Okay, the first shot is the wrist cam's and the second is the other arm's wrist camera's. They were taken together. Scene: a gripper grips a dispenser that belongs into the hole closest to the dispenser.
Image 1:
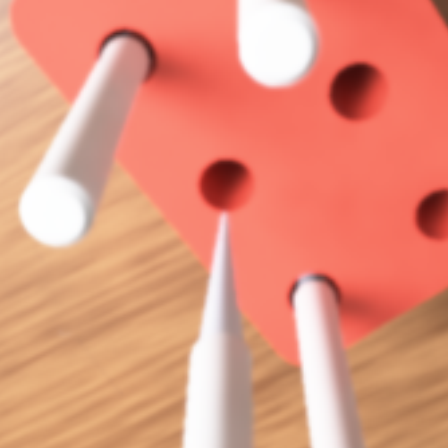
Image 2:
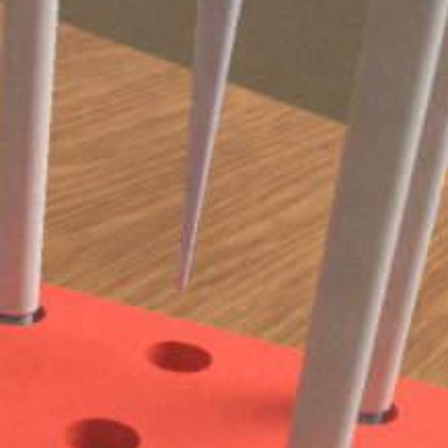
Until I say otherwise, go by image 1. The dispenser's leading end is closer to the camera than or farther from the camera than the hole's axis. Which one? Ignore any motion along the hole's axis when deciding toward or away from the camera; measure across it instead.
farther

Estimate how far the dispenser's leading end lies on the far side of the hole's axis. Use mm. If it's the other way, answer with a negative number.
2
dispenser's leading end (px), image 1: (225, 216)
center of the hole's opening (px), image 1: (226, 185)
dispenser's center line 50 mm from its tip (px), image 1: (221, 388)
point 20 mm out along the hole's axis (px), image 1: (225, 233)
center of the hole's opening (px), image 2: (178, 356)
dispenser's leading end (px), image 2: (180, 290)
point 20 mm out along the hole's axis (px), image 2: (196, 221)
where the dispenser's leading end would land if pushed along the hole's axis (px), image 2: (172, 351)
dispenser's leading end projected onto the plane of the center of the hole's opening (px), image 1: (226, 194)
